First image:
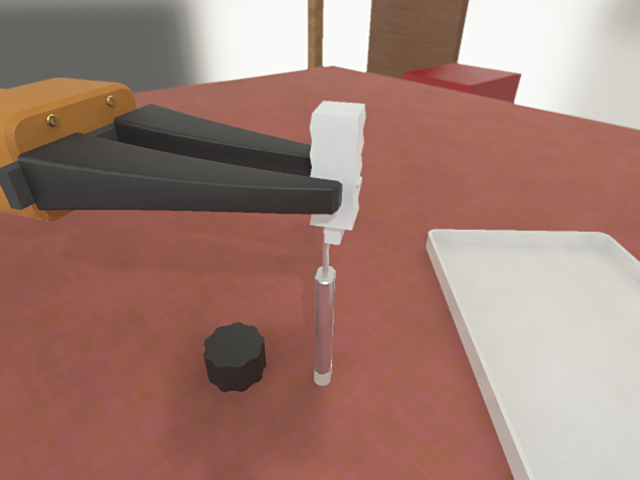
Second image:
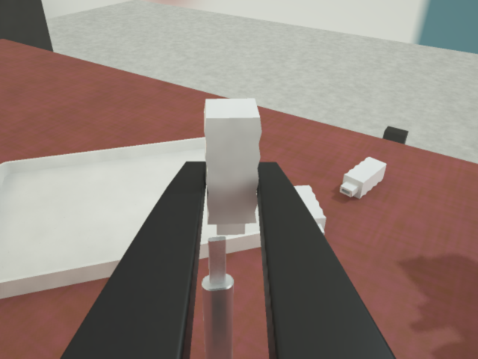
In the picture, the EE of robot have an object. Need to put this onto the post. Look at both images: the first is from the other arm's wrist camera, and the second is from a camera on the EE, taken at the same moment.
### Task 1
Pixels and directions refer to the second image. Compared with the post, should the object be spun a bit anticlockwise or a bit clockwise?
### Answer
anticlockwise
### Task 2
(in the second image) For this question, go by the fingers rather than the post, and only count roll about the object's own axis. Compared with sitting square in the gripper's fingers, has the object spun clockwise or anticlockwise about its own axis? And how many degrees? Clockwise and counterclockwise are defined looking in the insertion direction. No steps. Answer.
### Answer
3.8° anticlockwise
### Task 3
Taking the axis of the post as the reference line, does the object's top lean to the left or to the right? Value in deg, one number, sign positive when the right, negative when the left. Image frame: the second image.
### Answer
0.0
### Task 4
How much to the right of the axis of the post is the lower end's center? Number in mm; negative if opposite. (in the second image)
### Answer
6
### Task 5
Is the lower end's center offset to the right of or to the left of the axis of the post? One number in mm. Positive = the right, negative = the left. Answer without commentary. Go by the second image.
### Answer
6
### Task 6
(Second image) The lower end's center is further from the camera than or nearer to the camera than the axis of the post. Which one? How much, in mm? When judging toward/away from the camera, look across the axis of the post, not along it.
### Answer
5 mm further
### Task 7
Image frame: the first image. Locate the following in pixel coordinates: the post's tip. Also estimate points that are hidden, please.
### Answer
(326, 229)
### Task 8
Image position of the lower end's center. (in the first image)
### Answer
(334, 237)
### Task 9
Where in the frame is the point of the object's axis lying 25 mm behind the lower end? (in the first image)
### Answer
(336, 184)
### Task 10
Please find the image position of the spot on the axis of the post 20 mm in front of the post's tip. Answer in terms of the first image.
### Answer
(327, 189)
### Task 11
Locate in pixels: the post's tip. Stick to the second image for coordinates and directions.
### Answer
(217, 238)
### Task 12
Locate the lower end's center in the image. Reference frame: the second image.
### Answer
(230, 229)
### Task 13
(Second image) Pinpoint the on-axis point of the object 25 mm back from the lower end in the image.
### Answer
(231, 180)
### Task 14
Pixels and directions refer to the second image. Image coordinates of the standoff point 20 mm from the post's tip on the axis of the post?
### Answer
(216, 199)
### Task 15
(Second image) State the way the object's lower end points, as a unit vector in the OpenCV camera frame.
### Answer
[-0.02, 0.83, 0.56]
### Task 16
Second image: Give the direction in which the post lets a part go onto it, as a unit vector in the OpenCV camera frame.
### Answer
[-0.02, 0.83, 0.56]
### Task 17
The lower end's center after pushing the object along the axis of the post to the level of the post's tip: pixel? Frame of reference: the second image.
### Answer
(230, 230)
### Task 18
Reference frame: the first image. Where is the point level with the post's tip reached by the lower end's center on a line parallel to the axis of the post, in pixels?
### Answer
(334, 237)
